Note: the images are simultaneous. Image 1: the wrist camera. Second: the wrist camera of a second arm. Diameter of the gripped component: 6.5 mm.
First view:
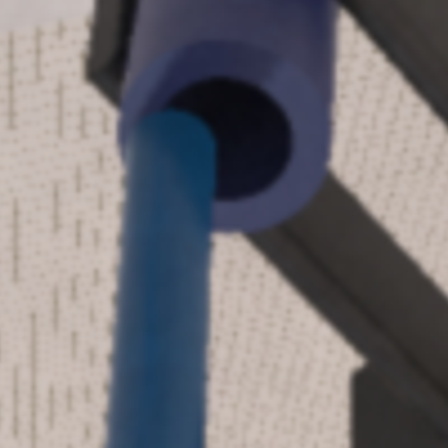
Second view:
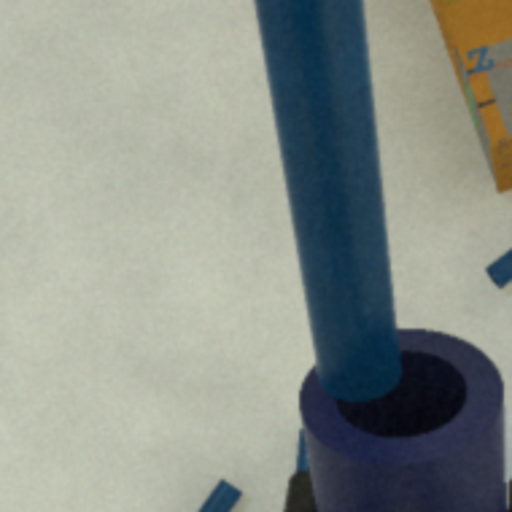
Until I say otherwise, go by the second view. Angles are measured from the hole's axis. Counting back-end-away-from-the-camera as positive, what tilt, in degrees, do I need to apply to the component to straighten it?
4 degrees

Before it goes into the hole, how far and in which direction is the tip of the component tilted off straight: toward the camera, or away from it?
4° away from the camera

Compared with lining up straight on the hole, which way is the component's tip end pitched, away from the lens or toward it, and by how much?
Away from the lens, 4°

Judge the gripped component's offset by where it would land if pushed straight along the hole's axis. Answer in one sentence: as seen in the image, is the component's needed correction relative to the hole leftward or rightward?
Its needed correction is rightward.

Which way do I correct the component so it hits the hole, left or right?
right

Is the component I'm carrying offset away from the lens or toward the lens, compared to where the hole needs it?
It's offset away from the lens.

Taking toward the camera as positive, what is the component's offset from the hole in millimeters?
-3 mm

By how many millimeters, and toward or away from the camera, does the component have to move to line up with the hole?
3 mm toward the camera.
